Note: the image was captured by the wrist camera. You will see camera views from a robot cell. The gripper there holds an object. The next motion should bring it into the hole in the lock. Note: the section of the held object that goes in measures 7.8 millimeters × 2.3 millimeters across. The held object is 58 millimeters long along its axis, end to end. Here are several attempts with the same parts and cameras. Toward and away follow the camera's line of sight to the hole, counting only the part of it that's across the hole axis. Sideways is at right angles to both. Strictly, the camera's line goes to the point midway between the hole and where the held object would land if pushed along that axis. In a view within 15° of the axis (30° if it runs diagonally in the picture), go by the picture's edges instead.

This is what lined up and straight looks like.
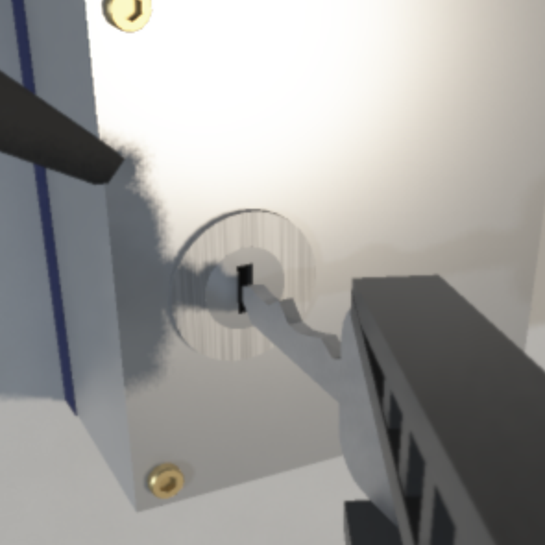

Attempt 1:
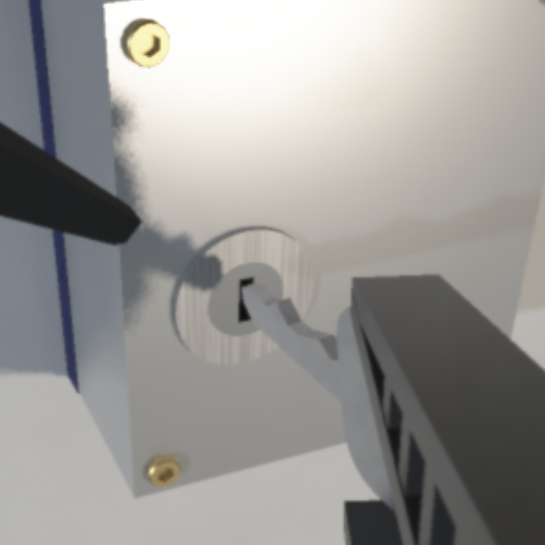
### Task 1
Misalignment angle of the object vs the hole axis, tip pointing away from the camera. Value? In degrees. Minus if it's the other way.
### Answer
4
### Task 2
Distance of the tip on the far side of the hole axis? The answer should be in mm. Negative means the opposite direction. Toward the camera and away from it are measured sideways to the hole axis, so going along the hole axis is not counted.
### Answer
-6.1
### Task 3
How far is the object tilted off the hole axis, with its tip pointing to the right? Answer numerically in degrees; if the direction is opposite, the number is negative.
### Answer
-4
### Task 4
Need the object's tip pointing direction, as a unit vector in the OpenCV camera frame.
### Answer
[-0.35, -0.45, 0.82]

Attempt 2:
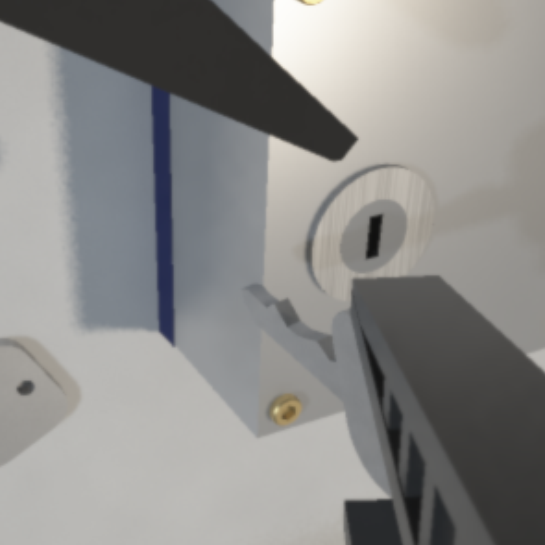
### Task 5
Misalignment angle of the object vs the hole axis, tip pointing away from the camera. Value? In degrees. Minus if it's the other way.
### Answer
7
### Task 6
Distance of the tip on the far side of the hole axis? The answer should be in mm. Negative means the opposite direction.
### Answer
-22.0
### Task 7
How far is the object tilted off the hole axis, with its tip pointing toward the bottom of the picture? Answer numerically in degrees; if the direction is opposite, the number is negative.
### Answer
2
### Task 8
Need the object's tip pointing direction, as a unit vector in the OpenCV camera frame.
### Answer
[-0.35, -0.45, 0.82]

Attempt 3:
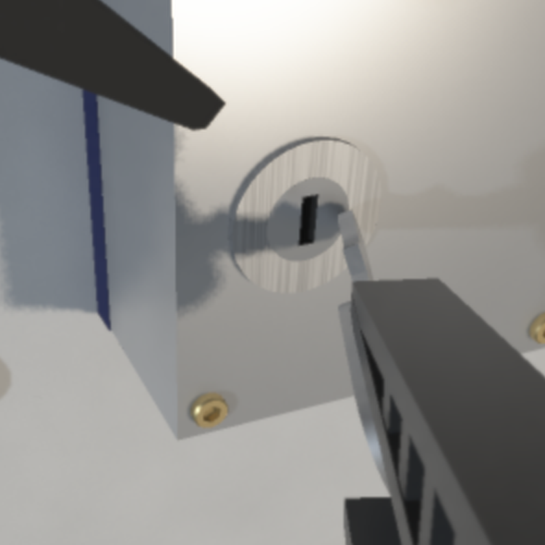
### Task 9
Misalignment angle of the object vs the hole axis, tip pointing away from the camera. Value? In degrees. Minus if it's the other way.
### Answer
11
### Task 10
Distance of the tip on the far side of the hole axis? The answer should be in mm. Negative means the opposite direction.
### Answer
4.3
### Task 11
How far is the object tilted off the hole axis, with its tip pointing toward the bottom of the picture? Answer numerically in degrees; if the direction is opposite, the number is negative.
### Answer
-19
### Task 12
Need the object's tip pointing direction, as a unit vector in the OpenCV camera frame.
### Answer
[0.01, -0.69, 0.72]

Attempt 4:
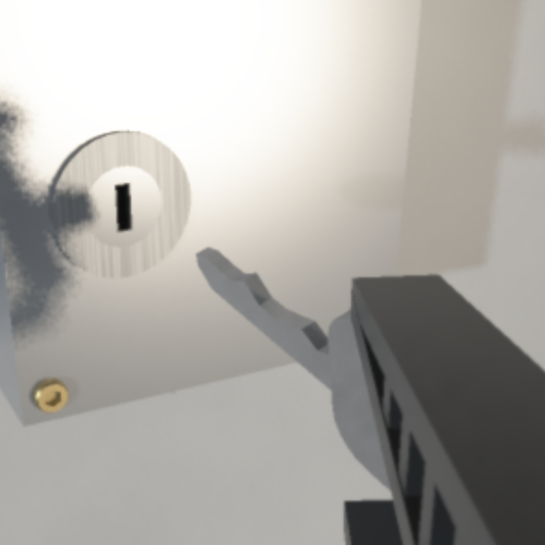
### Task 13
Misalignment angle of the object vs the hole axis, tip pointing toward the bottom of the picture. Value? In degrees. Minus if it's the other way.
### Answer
-10
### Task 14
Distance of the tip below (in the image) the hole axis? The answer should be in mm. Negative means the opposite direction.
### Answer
0.7
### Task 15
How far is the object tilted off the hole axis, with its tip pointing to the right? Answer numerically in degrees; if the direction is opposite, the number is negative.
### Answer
-10
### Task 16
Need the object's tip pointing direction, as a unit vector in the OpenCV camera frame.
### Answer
[-0.54, -0.56, 0.63]

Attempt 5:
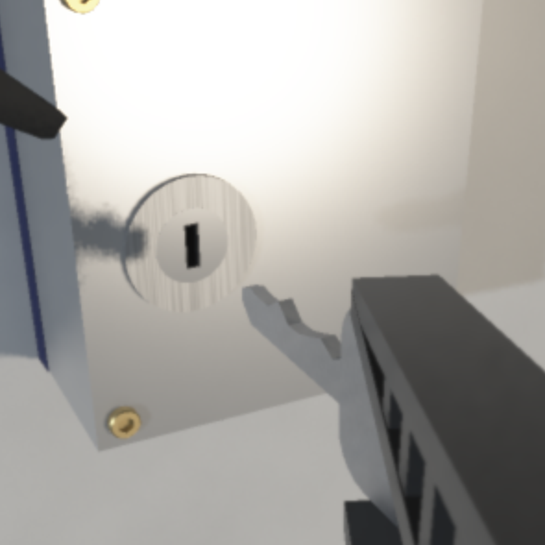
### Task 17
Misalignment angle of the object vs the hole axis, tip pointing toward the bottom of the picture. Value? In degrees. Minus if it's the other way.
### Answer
0
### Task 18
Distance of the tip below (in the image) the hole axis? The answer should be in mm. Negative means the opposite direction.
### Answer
-0.2
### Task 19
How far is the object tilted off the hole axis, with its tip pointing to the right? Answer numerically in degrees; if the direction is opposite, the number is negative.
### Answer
0
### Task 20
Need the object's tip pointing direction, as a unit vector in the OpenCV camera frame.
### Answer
[-0.35, -0.45, 0.82]
